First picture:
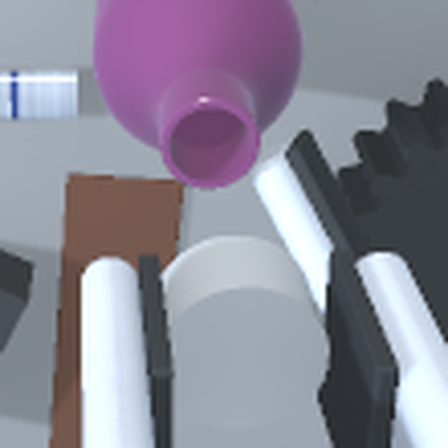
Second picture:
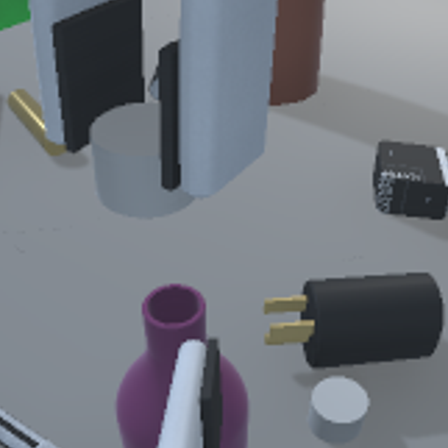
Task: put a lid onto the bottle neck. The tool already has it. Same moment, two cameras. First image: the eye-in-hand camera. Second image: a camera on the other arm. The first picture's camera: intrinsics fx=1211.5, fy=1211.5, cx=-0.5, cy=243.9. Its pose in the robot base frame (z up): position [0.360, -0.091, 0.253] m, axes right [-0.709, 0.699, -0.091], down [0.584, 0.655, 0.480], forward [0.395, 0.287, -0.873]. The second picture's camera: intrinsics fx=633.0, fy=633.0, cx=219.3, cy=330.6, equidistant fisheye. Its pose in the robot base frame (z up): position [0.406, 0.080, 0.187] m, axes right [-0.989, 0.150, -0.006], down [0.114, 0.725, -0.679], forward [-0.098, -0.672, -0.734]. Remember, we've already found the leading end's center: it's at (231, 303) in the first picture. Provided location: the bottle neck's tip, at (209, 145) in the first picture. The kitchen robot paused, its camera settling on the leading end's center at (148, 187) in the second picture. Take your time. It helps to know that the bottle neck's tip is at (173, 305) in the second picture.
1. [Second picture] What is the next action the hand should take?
Tilt the lid's back end 2.2° to the left, pivoting on its leading end. Move the lid 3.1 mm to the right and 4.8 mm further from the camera. Then slide it straight on.
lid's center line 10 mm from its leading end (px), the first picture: (240, 345)
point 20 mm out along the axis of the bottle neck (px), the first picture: (218, 204)
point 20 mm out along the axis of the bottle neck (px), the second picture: (168, 238)
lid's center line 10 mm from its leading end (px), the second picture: (146, 142)
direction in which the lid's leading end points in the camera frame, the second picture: [-0.03, 0.67, 0.74]
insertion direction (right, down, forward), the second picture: [0.01, 0.68, 0.73]
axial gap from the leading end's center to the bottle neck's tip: 36.7 mm
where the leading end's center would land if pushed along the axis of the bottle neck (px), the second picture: (161, 320)
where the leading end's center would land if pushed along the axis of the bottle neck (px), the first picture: (213, 178)
